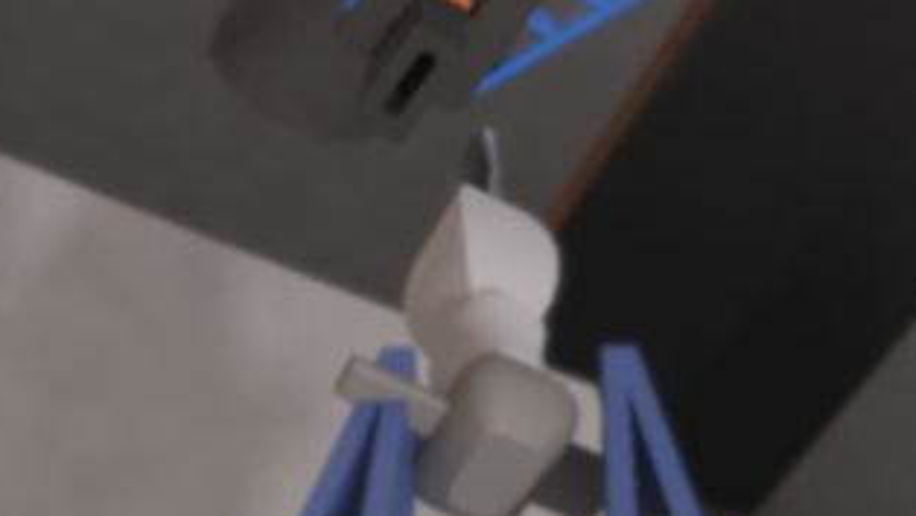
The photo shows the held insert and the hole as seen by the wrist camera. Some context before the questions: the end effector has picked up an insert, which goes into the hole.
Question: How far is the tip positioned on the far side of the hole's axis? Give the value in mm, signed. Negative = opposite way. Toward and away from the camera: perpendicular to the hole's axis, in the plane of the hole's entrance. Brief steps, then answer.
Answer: Tip at [470, 159], hole at [409, 84]
Gap along the axis ≈ 0.3 mm
Pushed straight in, it lands at [470, 158]
Its miss has a component of 67.7 px farther from the camera
Scale that way ≈ 7.43 px/mm
Offset = 67.7 / 7.43 = 9.1 mm
Final answer: 9.1
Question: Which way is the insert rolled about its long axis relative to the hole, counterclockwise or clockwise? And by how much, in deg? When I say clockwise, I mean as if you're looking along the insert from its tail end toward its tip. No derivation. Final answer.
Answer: Counterclockwise, 6°
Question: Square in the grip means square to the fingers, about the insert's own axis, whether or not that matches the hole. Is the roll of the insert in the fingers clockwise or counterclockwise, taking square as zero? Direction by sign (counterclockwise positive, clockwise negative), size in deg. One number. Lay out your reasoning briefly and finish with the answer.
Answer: Across its tip, its midline runs from [462, 155] to [477, 162]
Square in the fingers, that would run from [461, 159] to [478, 158]
So it's rolled about 30° clockwise
Final answer: -30
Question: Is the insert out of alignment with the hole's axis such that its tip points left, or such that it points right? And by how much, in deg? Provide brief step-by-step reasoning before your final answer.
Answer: Tip at [470, 159]
50 mm back along its center line: [484, 347]
If it were straight, that would be at [461, 345]
The difference has a component of 23.6 px right
At about 10.23 px/mm, that's 23.6 / 10.23 = 2.3 mm
Its tail end leans asin(2.3 / 50) = 3° that way, so its tip points left
Final answer: Left, 3°
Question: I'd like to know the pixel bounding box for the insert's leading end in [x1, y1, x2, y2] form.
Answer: [445, 126, 494, 191]
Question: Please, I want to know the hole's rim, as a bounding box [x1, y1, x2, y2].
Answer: [382, 51, 436, 116]
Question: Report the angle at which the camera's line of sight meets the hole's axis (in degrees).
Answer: 19°
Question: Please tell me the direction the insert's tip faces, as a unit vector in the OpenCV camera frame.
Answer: [-0.08, -0.41, 0.91]
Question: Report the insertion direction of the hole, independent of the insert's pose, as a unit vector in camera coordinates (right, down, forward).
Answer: [-0.04, -0.41, 0.91]
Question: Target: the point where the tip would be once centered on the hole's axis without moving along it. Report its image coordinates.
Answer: [409, 84]
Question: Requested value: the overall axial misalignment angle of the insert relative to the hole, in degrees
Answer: 3°
